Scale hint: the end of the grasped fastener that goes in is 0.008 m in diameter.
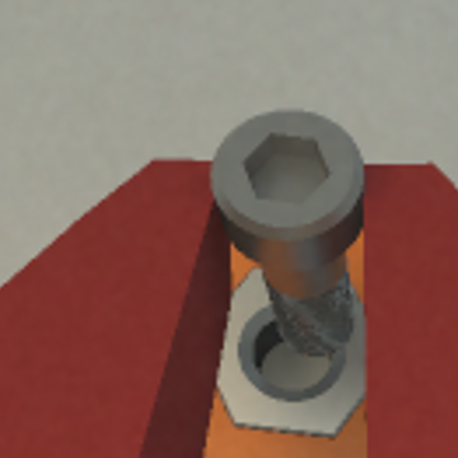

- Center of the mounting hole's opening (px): (292, 350)
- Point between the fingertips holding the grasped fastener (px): (296, 229)
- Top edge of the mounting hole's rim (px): (293, 313)
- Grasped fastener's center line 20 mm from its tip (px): (300, 242)
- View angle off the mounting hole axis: 9 deg

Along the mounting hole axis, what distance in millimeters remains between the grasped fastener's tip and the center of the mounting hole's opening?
Unclear from nearly end-on: about 4 to 19 mm. A side view would help.
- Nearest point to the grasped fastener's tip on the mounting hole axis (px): (289, 335)
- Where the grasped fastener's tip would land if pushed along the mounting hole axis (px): (317, 340)
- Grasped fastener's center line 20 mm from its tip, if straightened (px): (313, 285)

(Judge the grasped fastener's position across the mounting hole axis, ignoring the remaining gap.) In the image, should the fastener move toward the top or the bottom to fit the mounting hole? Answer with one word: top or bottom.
bottom

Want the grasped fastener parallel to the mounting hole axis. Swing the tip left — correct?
Yes

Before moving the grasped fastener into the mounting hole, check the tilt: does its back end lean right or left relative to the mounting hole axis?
Left

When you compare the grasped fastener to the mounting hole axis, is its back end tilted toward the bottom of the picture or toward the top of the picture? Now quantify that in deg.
12 deg up

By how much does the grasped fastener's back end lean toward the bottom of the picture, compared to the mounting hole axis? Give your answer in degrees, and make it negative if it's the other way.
-12

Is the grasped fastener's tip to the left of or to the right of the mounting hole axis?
Right

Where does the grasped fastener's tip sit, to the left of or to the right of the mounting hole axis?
Right
